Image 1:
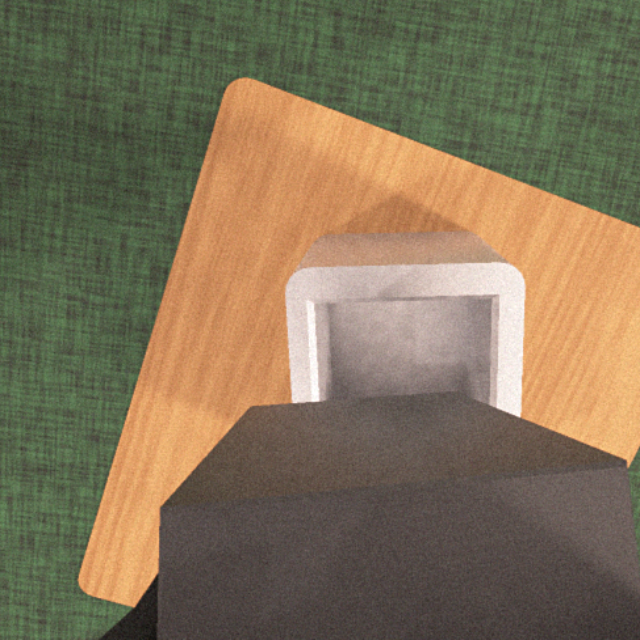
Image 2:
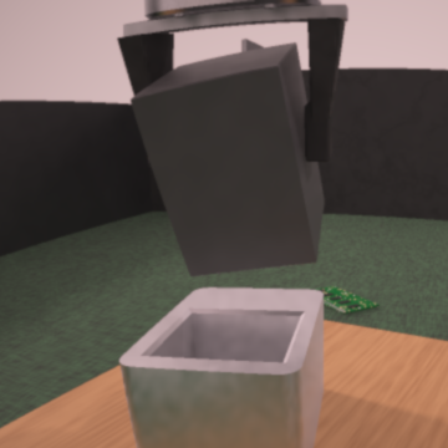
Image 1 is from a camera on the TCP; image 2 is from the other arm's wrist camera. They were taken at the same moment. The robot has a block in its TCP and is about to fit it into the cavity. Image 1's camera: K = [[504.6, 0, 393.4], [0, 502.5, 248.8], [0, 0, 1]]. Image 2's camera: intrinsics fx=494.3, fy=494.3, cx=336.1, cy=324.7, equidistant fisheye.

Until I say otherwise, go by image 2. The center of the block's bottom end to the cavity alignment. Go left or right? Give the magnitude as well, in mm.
16.5 mm left
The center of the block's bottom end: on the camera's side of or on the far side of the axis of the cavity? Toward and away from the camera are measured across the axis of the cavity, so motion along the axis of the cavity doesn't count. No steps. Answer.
Far side
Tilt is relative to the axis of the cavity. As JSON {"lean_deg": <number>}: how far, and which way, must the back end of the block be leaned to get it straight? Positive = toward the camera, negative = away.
{"lean_deg": -18.5}
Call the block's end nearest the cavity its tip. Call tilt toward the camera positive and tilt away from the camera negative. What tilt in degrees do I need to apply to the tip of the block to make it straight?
+18.5°
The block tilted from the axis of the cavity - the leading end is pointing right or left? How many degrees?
12.2 deg right
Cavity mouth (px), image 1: (405, 386)
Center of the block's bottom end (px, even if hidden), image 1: (359, 506)
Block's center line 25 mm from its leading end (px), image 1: (370, 546)
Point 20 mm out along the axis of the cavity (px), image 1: (408, 417)
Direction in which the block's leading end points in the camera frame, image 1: [-0.15, 0.17, 0.97]
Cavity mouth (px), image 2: (229, 331)
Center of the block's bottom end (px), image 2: (262, 236)
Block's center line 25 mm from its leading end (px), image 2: (249, 186)
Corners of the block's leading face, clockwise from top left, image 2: (220, 216), (323, 202), (315, 263), (192, 276)
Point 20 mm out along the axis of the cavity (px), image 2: (227, 288)
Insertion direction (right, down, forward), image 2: [-0.01, 0.94, 0.35]
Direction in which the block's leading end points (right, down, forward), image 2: [0.14, 0.75, 0.65]
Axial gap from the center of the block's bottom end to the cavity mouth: 41.2 mm
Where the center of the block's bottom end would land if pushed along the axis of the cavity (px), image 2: (265, 323)
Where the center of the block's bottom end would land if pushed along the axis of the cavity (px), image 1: (363, 420)
